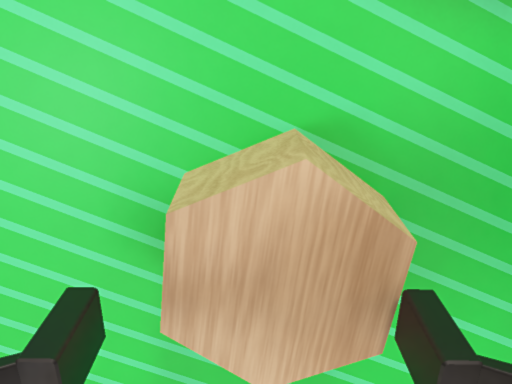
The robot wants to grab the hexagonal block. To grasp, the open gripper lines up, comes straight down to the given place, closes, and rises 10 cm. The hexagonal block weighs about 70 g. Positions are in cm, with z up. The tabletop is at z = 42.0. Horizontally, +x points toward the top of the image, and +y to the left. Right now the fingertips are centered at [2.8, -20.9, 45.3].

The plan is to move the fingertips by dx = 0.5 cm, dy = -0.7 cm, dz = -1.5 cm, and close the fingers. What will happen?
It's held firmly, and lifts cleanly.

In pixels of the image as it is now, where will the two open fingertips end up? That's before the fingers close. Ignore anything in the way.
[139, 268] and [407, 270]

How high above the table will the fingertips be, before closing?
1.8 cm

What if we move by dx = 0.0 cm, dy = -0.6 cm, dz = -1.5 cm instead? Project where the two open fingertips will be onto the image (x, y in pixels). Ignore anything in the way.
[138, 282] and [402, 284]

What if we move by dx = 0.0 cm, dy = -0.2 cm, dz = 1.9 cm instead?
[86, 364] and [431, 365]

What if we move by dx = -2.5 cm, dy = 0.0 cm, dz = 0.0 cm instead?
[114, 381] and [386, 382]

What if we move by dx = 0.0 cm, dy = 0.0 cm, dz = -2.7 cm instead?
[129, 260] and [371, 262]

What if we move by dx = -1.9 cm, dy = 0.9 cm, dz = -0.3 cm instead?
[85, 359] and [357, 360]

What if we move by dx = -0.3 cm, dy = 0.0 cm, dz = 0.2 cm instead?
[102, 326] and [398, 328]

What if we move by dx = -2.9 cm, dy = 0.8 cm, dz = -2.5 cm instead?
[115, 333] and [343, 334]

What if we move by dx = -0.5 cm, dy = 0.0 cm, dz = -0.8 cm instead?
[114, 309] and [386, 311]
